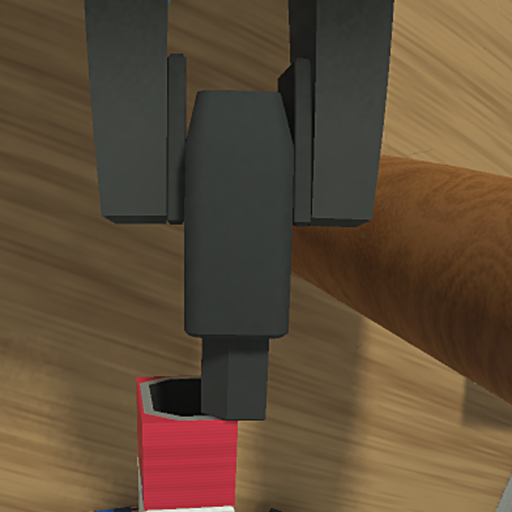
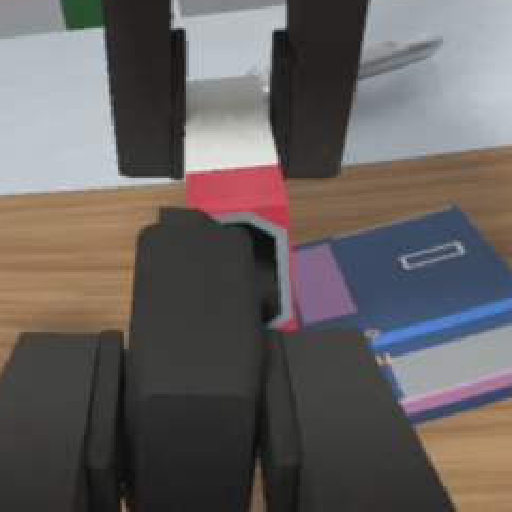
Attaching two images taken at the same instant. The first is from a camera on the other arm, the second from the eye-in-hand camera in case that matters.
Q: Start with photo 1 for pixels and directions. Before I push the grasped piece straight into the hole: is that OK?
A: No. Twist the grasped piece 8° counterclockwise, as seen from its back end. Move the grasped piece 6 mm left and 2 mm farther from the camera. Then slide it straight in.
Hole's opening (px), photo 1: (182, 396)
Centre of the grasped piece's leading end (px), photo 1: (230, 400)
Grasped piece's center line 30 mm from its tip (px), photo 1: (235, 155)
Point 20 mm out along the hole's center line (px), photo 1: (182, 239)
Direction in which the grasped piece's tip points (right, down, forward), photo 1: [0.00, 0.97, 0.24]
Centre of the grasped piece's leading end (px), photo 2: (189, 264)
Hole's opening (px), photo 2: (243, 279)
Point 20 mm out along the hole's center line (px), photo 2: (255, 381)
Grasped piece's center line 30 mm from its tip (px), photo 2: (192, 426)
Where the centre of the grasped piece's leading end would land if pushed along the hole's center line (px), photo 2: (189, 263)
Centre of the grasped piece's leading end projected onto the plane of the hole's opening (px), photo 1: (230, 401)

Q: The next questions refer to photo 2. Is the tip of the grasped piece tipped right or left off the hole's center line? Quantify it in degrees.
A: 0°
